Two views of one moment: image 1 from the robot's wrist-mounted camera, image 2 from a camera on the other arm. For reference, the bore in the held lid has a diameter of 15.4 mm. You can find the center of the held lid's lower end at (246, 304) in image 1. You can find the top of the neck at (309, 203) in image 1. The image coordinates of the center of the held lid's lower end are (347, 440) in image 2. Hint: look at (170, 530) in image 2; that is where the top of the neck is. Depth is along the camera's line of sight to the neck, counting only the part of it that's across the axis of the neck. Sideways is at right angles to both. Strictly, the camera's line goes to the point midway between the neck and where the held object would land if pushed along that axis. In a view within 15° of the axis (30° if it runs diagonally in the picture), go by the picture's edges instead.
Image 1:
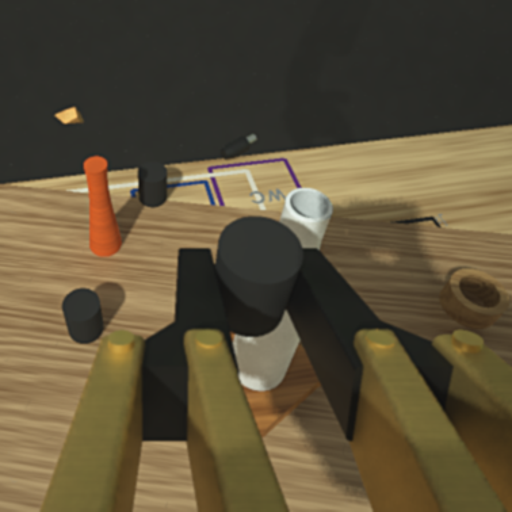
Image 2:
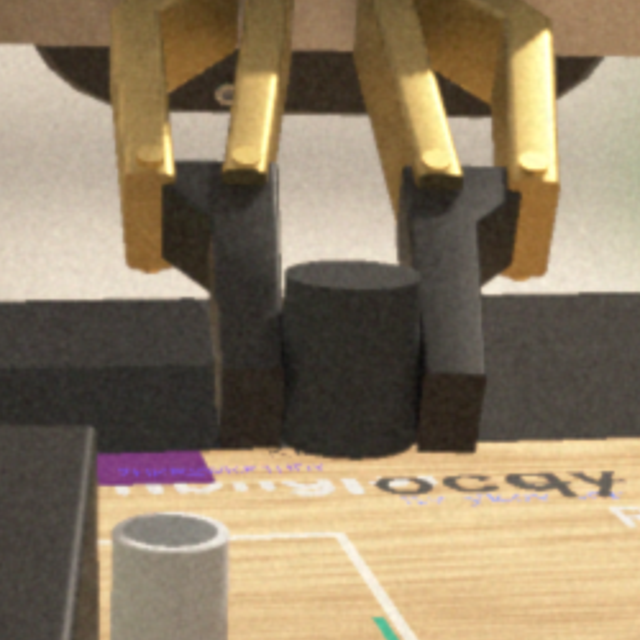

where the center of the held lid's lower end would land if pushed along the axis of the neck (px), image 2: (347, 447)
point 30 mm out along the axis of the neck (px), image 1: (332, 130)
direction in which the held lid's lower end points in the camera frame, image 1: [0.00, 0.70, 0.71]
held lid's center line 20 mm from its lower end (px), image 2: (351, 304)
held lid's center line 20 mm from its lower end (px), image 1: (257, 259)
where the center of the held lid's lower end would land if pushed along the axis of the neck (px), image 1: (246, 306)

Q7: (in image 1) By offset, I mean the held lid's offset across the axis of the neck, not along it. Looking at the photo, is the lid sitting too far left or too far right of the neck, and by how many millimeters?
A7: Too far left, 9 mm

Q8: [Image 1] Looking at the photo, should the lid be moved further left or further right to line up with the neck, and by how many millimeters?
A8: Further right, 9 mm
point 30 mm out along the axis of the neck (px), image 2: (174, 297)

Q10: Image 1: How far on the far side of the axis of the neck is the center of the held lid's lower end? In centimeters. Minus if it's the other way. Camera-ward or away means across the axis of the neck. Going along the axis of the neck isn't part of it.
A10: -4.3

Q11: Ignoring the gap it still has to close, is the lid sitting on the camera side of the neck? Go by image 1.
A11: Yes
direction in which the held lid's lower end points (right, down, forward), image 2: [-0.02, 0.99, 0.17]
